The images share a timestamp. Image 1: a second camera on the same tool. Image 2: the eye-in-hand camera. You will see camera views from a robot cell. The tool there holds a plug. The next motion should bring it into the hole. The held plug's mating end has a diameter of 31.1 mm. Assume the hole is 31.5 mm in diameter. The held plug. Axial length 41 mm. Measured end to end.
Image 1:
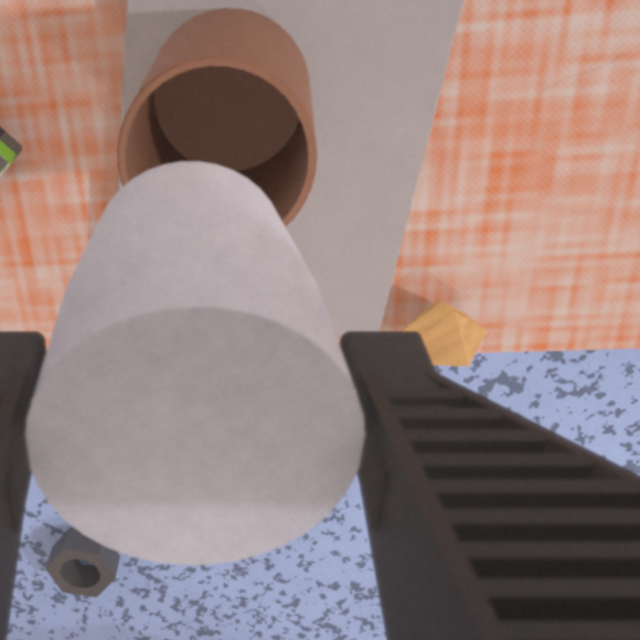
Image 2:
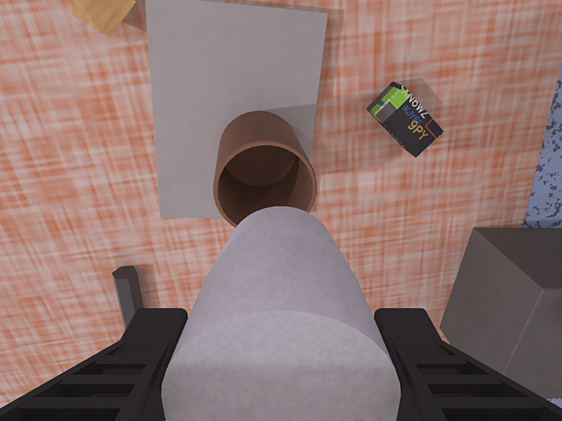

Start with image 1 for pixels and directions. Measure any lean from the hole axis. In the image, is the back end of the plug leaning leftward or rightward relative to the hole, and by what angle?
Rightward, 6.4°
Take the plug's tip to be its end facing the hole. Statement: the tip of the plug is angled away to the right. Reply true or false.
false
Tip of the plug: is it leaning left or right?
Left.
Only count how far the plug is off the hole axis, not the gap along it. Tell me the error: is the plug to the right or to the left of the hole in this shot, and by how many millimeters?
To the left, 1 millimeter
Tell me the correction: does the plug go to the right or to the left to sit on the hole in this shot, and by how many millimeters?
To the right, 1 millimeter
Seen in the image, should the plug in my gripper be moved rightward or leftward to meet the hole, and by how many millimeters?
Rightward, 1 mm
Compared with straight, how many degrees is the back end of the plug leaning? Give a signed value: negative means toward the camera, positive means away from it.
+2.5°
